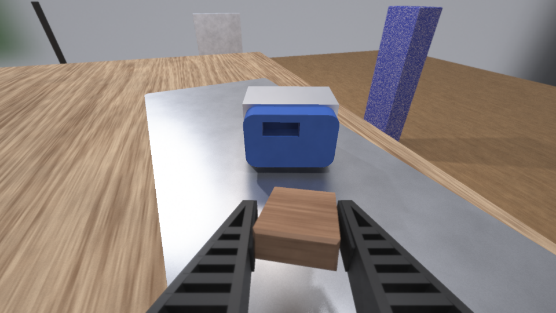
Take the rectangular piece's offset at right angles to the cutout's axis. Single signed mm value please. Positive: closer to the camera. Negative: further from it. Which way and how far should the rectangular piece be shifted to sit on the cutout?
-3
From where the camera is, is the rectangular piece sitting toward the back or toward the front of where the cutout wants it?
front
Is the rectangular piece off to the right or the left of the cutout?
It's off to the right.
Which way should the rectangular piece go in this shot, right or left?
It should go left.
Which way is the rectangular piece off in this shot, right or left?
It's off to the right.
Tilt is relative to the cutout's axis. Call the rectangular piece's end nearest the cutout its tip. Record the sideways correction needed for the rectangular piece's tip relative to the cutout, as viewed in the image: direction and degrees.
Left, 9°
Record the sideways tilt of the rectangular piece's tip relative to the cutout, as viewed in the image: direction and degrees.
Right, 9°
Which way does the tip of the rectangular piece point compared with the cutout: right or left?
Right
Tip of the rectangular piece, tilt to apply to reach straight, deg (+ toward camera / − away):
20°
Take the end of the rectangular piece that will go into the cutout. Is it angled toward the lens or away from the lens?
Away from the lens
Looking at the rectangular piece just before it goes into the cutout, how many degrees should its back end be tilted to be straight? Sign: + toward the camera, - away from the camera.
-20°
